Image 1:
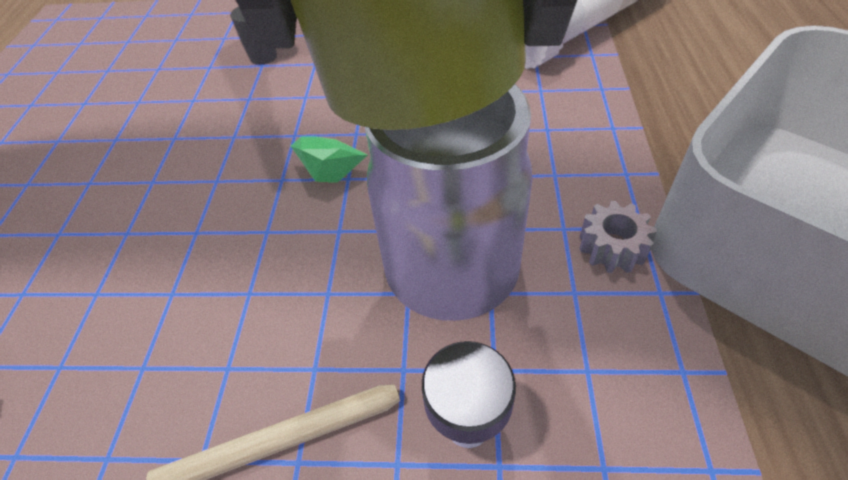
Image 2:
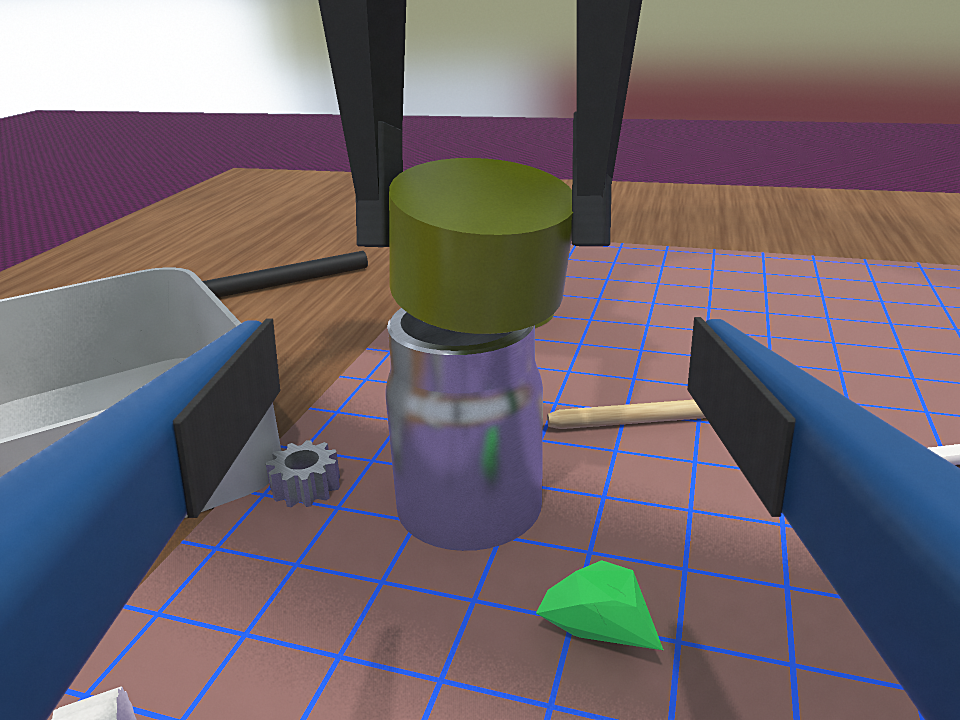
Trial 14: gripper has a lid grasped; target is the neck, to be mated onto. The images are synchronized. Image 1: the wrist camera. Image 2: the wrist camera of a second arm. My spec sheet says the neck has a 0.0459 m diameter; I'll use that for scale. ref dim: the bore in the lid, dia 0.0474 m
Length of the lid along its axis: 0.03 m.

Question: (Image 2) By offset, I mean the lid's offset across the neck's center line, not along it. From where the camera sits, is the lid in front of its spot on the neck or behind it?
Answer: in front

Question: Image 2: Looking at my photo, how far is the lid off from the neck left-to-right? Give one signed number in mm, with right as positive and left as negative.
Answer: +5.2 mm

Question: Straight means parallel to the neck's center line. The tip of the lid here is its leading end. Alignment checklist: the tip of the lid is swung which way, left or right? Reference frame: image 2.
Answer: left

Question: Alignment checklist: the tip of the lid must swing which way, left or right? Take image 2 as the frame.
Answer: right

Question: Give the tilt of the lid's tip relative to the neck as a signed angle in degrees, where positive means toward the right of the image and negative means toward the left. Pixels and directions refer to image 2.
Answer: -5°

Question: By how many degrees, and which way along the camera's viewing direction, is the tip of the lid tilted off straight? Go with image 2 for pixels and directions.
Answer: 8° away from the camera

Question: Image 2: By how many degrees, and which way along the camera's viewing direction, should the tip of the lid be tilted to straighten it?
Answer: 8° toward the camera

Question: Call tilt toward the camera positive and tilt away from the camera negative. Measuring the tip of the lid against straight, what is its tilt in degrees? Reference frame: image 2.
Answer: -8°
